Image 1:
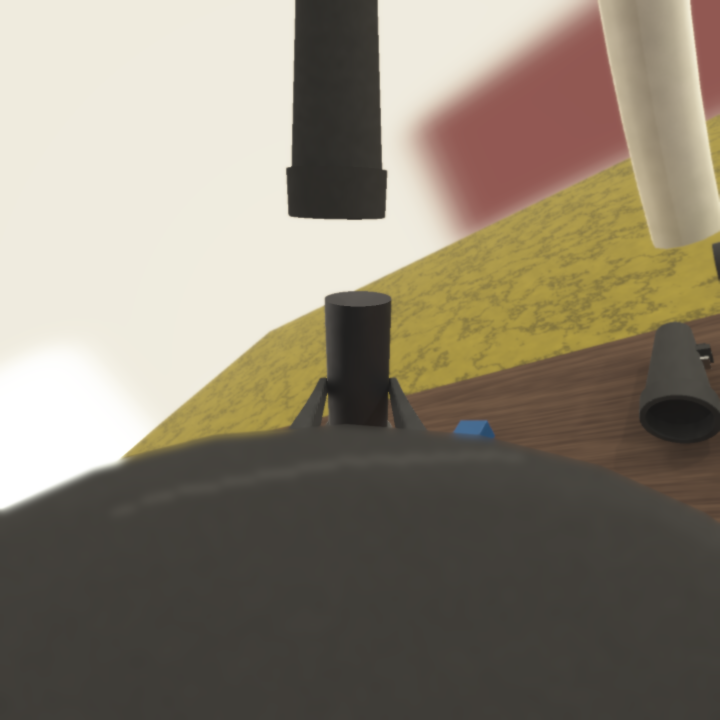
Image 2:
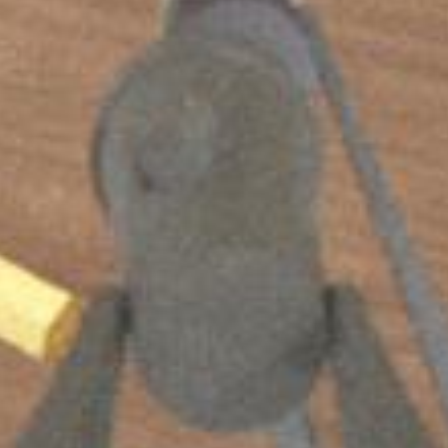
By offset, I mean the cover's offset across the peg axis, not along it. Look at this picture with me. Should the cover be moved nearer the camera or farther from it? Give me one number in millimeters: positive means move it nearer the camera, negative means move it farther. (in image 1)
-1 mm
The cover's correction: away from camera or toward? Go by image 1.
Away from the camera.
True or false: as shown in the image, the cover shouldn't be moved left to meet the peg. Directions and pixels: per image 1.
True
